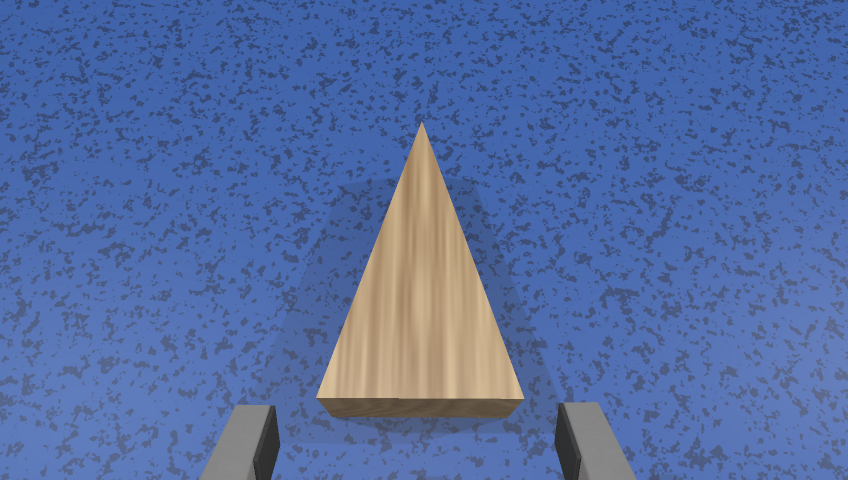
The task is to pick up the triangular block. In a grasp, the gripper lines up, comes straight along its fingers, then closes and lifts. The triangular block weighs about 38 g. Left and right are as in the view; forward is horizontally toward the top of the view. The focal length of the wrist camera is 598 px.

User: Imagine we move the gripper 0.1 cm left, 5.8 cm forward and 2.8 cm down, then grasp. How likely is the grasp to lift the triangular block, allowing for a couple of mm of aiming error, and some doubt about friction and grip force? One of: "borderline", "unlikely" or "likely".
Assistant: borderline
